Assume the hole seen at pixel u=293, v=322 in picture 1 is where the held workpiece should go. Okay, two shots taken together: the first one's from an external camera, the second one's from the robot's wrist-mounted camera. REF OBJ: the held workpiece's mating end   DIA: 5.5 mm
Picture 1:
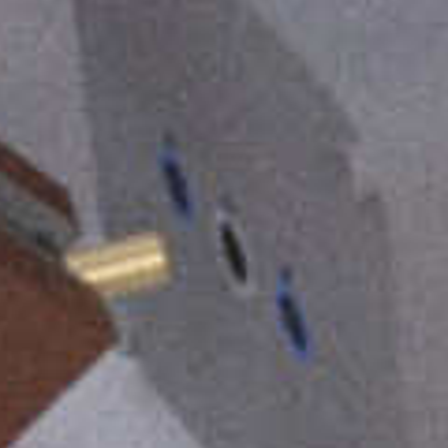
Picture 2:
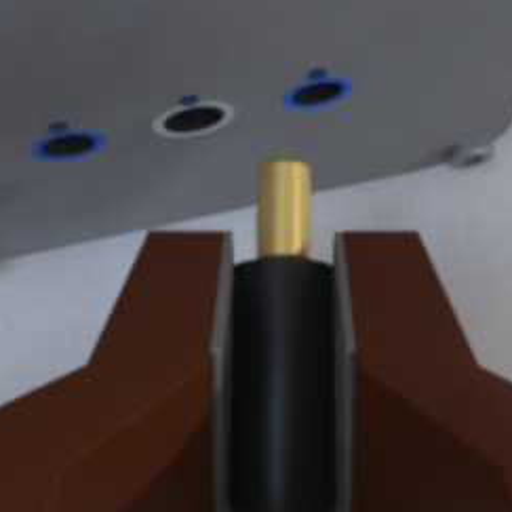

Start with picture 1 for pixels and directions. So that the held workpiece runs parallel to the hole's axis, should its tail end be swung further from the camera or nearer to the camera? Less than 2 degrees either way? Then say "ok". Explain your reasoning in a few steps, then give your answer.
If it were straight, the held workpiece would be seen about 73° from end-on
It's seen about 86° from end-on
Its tail end leans 86 - 73 = 13° further from the camera, so its tip points nearer to the camera
=> Nearer
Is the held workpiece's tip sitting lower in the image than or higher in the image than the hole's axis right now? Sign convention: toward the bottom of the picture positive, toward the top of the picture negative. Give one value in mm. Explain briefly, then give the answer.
Tip at [168, 254], hole at [293, 322]
Gap along the axis ≈ 10.2 mm
Pushed straight in, it lands at [261, 224]
Its miss has a component of 102.9 px toward the top of the picture
Scale that way ≈ 9.92 px/mm
Offset = 102.9 / 9.92 = 10.4 mm
=> -10.4
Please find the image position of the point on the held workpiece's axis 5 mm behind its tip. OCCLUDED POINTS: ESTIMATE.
[120, 267]
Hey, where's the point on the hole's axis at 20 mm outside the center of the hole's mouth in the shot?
[112, 383]
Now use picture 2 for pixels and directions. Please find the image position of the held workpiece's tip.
[283, 161]
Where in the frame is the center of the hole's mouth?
[317, 93]
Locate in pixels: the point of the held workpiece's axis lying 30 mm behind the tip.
[282, 472]
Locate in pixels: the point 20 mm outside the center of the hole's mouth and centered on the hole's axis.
[359, 261]
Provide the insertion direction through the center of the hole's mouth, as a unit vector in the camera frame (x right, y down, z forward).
[-0.21, -0.86, 0.46]
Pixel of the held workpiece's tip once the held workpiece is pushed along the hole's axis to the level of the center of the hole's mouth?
[263, 73]
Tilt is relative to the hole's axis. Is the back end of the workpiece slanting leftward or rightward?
It slants leftward.
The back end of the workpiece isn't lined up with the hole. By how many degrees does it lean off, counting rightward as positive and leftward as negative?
-13°
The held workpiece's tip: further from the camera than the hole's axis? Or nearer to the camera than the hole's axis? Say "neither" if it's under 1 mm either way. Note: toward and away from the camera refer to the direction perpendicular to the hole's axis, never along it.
Nearer
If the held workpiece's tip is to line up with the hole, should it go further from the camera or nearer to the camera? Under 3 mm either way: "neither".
Further
